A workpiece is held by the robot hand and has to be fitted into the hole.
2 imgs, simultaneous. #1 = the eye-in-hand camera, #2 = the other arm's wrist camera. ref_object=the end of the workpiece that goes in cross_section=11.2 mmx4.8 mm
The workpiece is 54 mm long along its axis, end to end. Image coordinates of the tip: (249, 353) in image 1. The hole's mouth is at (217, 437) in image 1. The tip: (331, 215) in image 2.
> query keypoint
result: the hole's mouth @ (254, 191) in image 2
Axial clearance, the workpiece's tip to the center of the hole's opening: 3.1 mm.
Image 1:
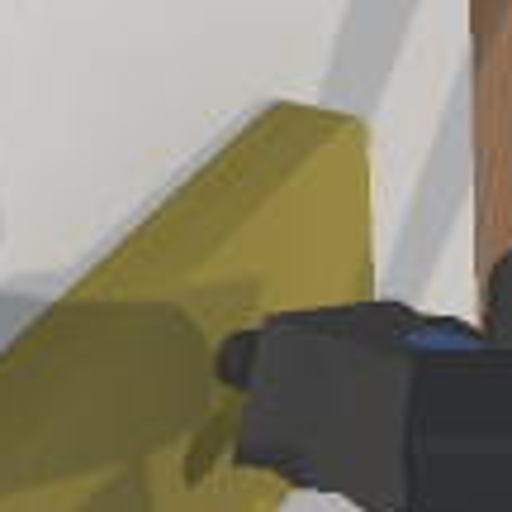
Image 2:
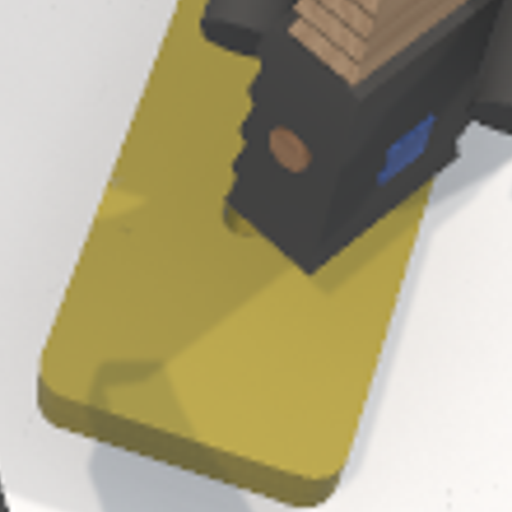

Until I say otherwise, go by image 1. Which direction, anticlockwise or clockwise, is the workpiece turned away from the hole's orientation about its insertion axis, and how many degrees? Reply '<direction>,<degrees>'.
clockwise,29

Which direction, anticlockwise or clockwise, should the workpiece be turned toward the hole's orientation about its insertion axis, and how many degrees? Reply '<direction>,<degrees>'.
anticlockwise,29

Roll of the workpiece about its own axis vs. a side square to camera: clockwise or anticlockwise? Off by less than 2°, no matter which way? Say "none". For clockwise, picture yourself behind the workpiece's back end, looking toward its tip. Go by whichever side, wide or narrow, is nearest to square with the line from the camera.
anticlockwise

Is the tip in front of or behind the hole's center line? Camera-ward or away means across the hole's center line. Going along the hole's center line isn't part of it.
in front

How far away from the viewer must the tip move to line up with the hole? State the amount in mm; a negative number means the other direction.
4.9

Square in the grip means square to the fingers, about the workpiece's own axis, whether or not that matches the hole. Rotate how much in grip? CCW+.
+29°

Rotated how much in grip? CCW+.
-29°
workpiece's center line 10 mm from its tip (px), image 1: (343, 384)
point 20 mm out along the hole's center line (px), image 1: (413, 492)
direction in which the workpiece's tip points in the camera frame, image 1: [-0.90, -0.21, 0.38]
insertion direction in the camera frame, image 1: [-0.93, -0.17, 0.32]
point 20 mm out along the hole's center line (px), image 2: (275, 98)
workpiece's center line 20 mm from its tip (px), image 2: (362, 109)
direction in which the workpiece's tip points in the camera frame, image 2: [-0.01, 0.53, 0.85]
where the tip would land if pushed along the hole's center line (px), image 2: (327, 228)
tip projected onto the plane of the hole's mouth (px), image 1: (219, 345)

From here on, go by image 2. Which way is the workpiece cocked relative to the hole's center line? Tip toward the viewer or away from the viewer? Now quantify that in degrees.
4° toward
